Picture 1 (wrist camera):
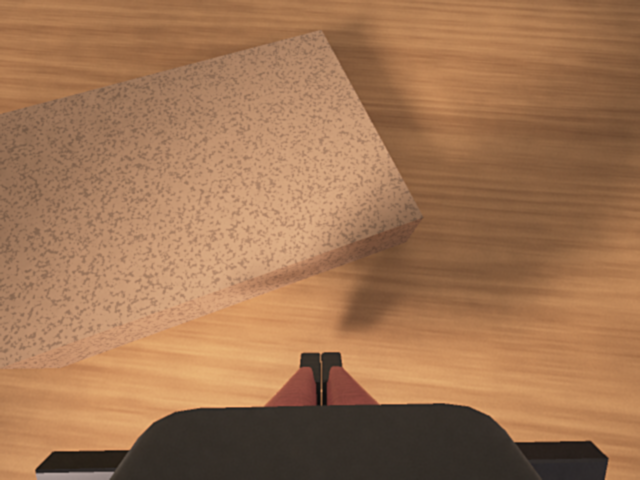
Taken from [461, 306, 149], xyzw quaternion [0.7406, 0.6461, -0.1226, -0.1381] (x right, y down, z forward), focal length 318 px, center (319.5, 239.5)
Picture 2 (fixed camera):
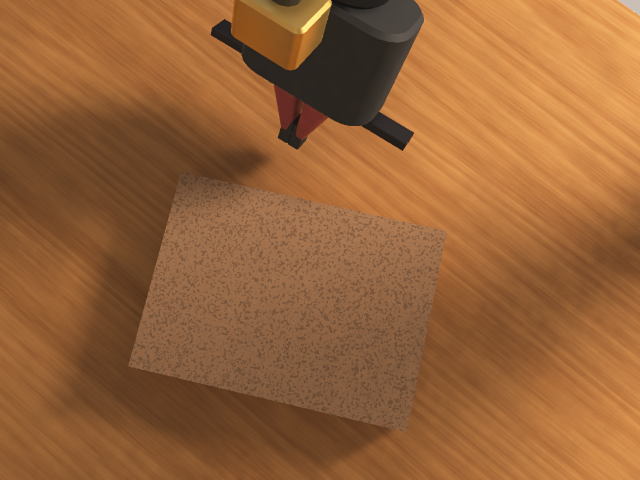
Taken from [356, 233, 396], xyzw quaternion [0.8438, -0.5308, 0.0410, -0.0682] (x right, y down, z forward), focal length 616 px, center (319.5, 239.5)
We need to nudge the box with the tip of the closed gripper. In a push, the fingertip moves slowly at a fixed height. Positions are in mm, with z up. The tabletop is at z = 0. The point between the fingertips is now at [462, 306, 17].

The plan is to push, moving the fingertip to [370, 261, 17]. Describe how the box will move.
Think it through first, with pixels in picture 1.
The push goes from [321, 366] to [203, 176].
In picture 1, it goes mostly up.
The center of mass is at [205, 179].
The push's line passes through the center of mass.
Pushing up, through the center of mass, slides it with almost no turn.
Answer: It slides along with almost no turn.
